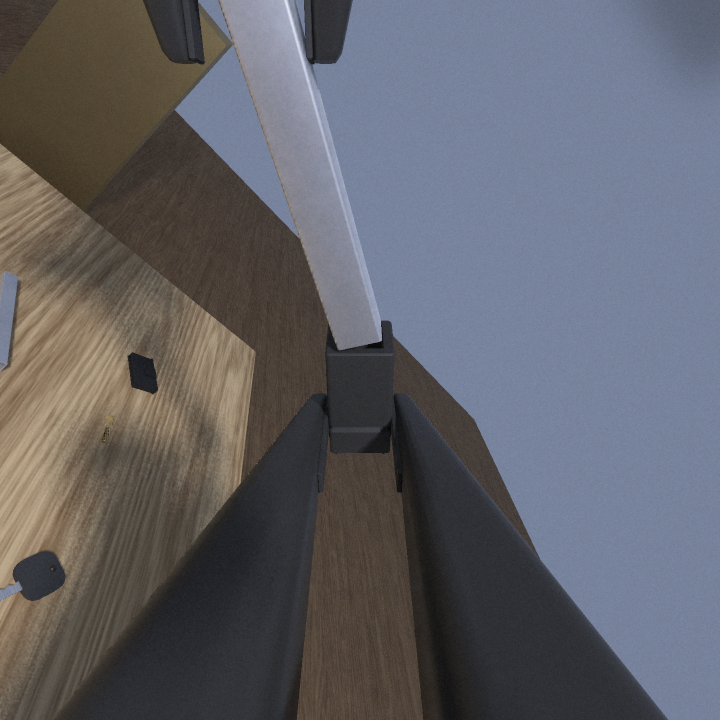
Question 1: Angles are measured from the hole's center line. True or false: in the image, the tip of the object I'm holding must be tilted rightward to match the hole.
False

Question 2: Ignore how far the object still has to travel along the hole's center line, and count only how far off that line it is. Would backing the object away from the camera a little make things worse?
No
